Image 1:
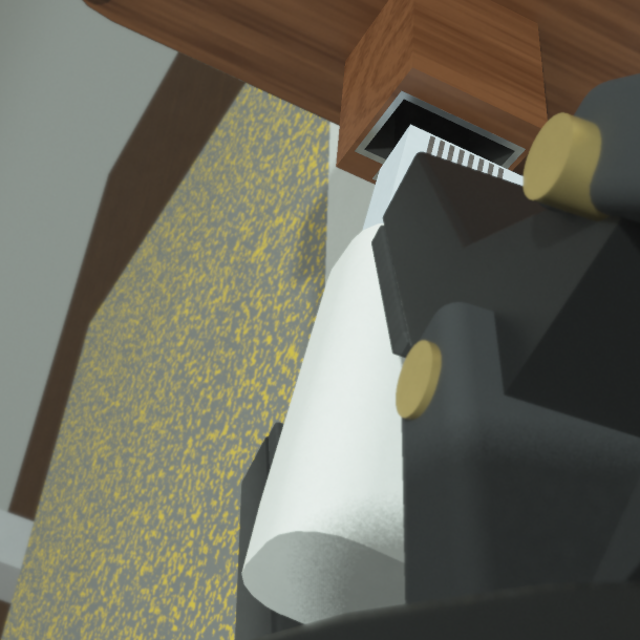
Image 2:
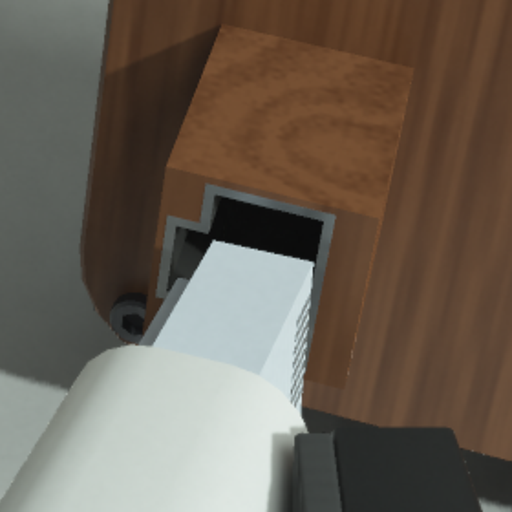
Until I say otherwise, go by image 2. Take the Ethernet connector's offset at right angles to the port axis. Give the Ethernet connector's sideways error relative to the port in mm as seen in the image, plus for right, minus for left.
+1.0 mm
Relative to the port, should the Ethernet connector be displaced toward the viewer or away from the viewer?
Toward the viewer
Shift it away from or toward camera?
Toward
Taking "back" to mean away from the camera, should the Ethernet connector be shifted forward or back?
forward
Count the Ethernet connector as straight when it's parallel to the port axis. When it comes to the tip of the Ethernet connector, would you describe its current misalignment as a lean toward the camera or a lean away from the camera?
Away
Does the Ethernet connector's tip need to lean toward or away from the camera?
It needs to lean toward the camera.
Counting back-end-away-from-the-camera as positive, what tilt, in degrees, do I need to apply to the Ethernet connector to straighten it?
7 degrees
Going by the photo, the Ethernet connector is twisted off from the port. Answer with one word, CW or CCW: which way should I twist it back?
CW
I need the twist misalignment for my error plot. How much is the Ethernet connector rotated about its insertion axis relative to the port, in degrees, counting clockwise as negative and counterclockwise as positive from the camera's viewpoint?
6°
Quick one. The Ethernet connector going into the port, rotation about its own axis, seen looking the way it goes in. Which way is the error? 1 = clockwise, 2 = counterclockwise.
2
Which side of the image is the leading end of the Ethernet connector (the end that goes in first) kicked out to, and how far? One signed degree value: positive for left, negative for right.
-6°
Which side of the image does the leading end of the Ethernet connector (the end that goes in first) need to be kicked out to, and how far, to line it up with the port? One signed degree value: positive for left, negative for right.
6°
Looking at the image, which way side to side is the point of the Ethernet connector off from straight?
Right
